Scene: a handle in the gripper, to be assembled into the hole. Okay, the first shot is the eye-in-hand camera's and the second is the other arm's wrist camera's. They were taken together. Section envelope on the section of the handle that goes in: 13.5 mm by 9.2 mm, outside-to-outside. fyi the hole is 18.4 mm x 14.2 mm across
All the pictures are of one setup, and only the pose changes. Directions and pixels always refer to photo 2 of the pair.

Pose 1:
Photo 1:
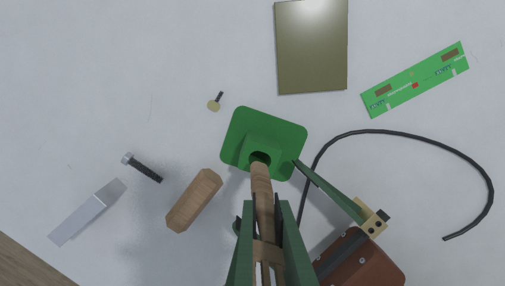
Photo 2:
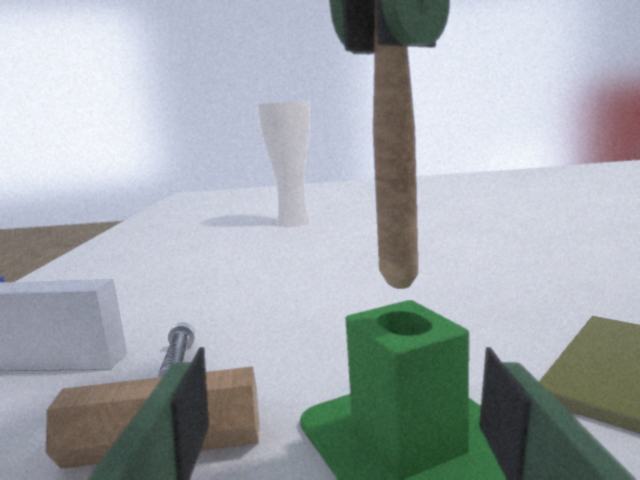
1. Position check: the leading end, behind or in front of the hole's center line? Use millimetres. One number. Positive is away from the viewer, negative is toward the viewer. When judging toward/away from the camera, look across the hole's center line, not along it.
0.3
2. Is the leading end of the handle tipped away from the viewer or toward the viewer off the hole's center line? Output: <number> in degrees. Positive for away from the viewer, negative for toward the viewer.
2

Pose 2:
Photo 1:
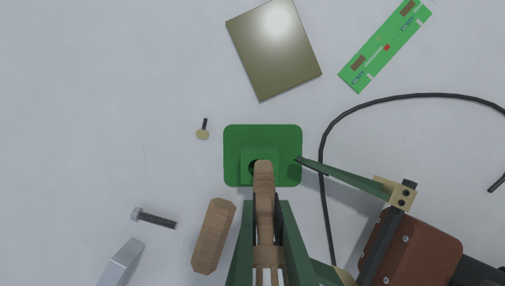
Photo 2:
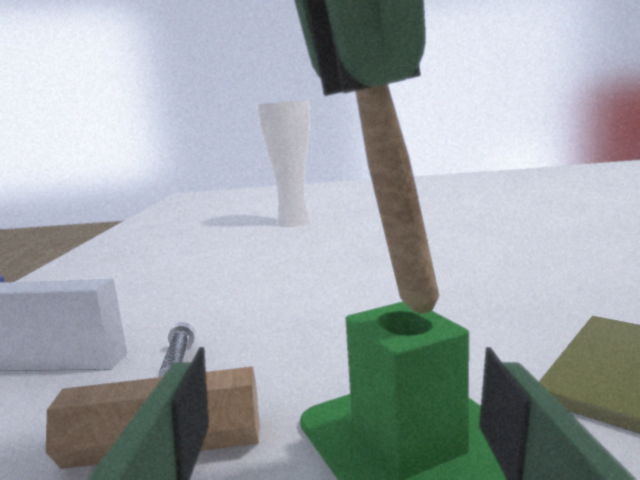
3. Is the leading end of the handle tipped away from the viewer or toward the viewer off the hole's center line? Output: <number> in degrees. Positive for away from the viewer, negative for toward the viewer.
5

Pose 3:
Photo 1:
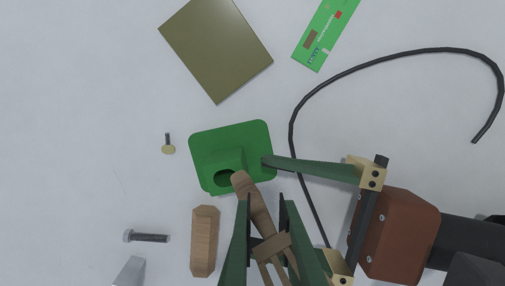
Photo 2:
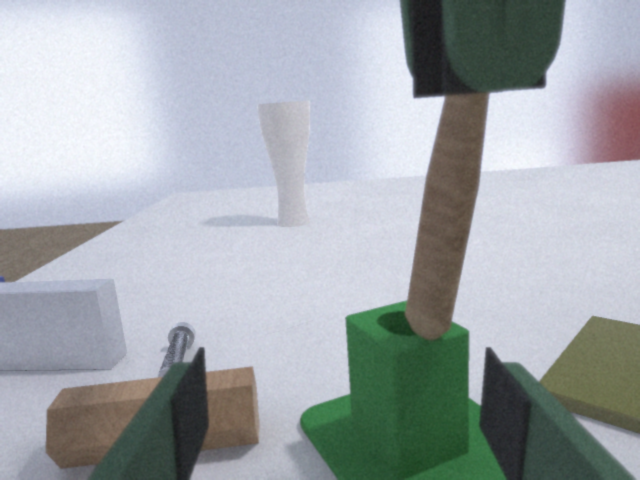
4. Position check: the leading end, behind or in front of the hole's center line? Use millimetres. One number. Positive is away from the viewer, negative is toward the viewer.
-8.2
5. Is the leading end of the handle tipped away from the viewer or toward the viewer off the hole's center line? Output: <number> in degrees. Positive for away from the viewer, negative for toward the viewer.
10
